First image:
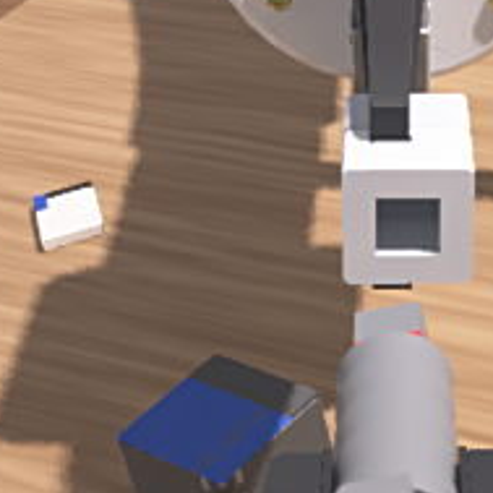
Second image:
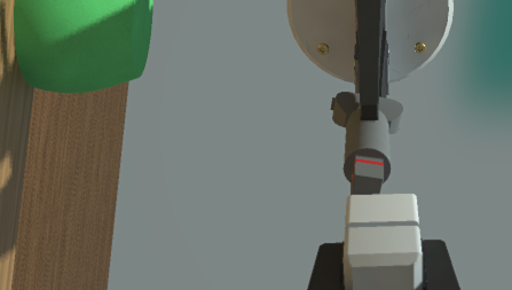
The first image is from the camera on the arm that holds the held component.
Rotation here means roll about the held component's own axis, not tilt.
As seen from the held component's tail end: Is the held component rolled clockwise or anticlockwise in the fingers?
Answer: anticlockwise
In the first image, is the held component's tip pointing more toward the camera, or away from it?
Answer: away
